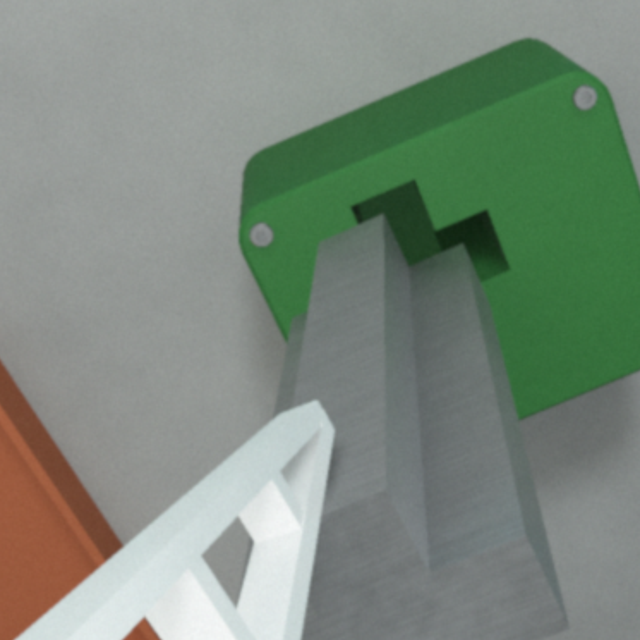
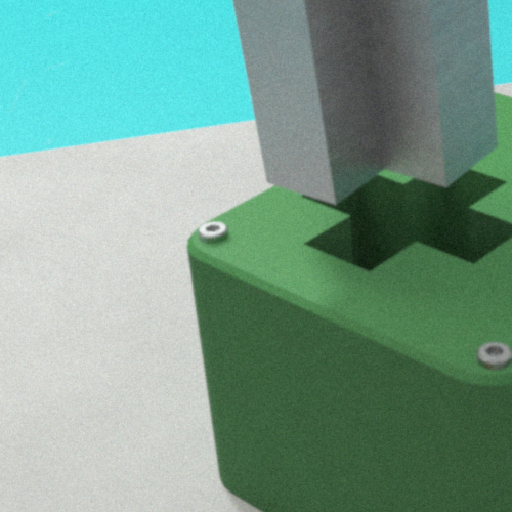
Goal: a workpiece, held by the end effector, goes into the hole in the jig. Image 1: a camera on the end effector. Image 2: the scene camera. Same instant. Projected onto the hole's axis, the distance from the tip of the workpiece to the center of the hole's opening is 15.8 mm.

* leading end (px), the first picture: (391, 311)
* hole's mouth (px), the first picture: (416, 274)
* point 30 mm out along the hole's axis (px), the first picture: (434, 323)
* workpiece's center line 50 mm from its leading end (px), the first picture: (393, 415)
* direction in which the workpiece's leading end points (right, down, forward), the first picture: [-0.06, -0.44, 0.89]
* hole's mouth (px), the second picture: (409, 211)
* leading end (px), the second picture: (376, 140)
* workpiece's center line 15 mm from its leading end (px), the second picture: (365, 52)
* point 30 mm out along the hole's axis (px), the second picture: (405, 41)
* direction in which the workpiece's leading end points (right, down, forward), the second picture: [0.10, 0.82, 0.56]
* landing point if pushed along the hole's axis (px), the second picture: (380, 227)
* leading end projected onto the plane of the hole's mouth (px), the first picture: (384, 285)
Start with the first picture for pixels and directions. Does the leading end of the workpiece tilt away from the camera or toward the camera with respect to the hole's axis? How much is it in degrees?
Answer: away, 1°
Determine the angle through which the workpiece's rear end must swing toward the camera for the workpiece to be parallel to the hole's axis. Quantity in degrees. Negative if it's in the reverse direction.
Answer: -1
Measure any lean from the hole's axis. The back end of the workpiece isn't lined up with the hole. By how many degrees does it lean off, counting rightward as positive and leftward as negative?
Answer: -5°
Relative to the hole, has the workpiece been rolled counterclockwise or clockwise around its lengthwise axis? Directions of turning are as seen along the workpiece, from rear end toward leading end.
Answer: counterclockwise
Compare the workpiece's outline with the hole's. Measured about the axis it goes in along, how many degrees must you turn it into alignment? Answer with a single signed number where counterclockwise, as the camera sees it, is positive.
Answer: -2 degrees
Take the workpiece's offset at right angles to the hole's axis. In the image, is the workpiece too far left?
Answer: Yes
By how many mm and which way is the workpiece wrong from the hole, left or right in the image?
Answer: 7.1 mm left
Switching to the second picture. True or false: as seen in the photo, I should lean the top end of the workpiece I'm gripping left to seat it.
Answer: False
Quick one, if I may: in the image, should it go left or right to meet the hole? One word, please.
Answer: right
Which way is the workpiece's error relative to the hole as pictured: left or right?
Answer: Left
